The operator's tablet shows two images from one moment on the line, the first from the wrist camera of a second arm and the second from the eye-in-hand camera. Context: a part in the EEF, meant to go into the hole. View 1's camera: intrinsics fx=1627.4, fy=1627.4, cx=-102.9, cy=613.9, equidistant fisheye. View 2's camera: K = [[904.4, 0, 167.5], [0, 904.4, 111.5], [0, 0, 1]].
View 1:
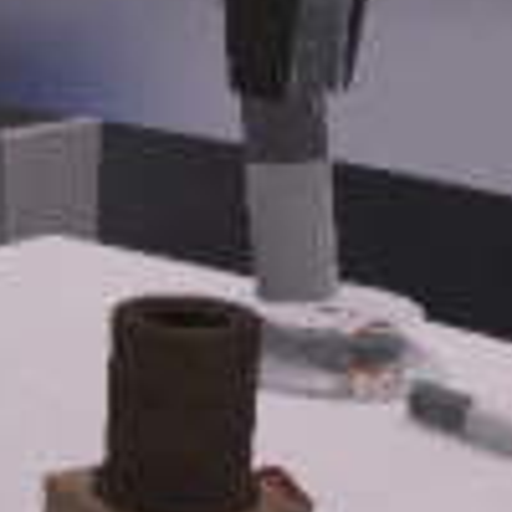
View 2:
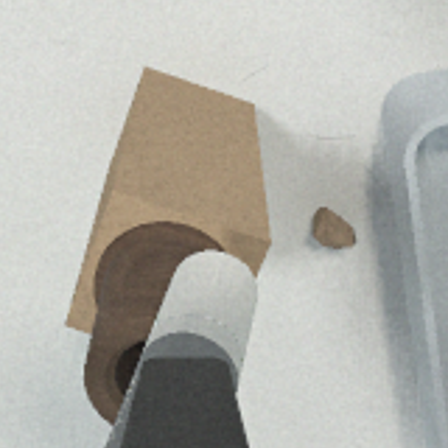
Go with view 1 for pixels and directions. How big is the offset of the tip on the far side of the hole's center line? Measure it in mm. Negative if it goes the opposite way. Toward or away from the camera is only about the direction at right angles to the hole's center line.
11.2
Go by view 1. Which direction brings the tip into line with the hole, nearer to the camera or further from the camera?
Nearer
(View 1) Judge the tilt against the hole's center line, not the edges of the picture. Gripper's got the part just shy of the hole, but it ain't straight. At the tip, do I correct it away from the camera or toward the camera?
Away
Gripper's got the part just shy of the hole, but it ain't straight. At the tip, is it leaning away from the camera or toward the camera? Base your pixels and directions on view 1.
Toward
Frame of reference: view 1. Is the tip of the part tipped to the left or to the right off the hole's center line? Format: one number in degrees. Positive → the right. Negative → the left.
8
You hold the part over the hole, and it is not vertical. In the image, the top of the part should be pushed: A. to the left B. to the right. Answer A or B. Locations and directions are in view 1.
B
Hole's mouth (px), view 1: x=186, y=313
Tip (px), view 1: x=297, y=297
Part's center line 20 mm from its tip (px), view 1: x=289, y=183
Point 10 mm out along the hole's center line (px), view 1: x=189, y=255
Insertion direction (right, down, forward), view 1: [0.01, 0.89, 0.45]
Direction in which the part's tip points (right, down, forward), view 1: [0.12, 0.93, 0.34]
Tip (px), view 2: x=215, y=288
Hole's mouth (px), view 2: x=156, y=381
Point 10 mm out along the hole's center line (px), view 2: x=152, y=418
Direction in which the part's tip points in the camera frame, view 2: [0.21, -0.33, 0.92]
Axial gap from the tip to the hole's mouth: 1.2 mm
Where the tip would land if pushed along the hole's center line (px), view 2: x=215, y=284
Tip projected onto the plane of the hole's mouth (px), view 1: x=297, y=304
